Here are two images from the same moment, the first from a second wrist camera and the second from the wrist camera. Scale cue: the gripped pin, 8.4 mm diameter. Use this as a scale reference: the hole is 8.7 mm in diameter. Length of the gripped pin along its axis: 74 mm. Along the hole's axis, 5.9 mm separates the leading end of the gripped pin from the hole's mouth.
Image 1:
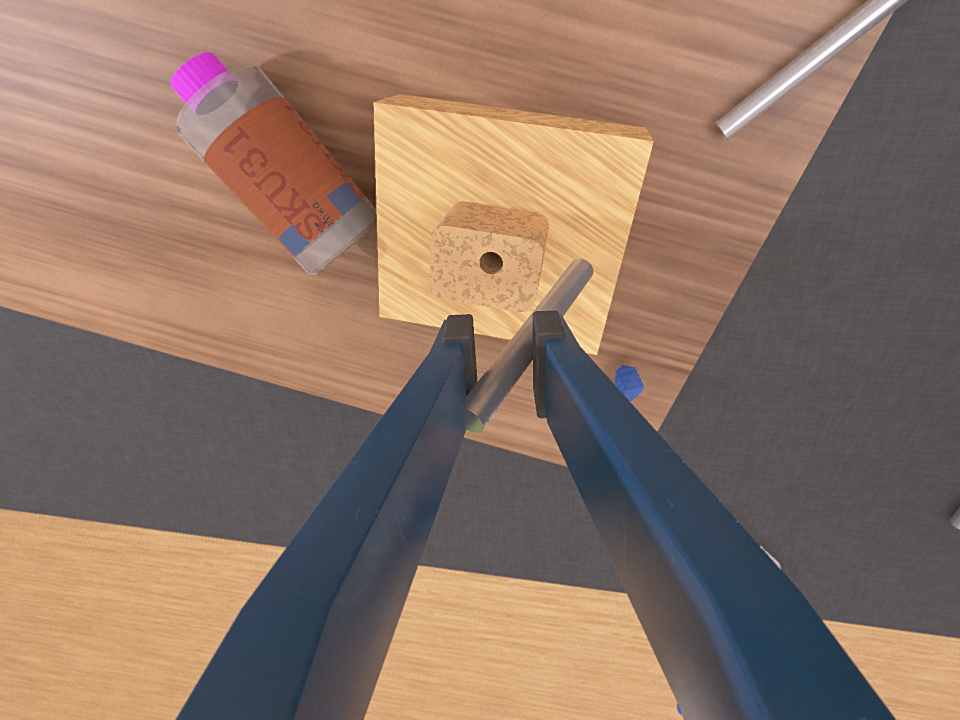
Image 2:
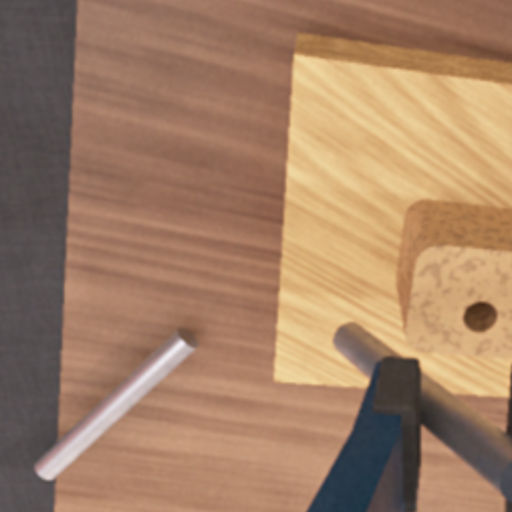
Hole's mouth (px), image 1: (491, 263)
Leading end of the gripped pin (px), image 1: (581, 269)
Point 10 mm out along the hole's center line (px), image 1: (486, 274)
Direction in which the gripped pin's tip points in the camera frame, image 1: [0.49, -0.62, 0.61]
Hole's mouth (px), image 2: (480, 317)
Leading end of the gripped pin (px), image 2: (349, 338)
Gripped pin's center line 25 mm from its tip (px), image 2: (393, 374)
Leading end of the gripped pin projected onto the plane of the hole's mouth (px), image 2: (348, 326)
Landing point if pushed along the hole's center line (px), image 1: (582, 262)
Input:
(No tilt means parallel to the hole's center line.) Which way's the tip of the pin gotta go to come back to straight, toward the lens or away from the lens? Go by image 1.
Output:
Away
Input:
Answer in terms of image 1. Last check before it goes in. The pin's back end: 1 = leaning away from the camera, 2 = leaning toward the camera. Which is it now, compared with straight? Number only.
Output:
1
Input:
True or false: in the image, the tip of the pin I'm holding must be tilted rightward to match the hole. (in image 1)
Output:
False
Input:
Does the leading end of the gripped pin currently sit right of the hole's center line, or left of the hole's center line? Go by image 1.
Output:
Right
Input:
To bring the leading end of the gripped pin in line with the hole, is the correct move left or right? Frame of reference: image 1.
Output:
Left
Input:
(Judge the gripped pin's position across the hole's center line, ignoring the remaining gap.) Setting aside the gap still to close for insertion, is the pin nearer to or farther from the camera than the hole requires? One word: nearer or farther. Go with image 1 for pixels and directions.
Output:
nearer
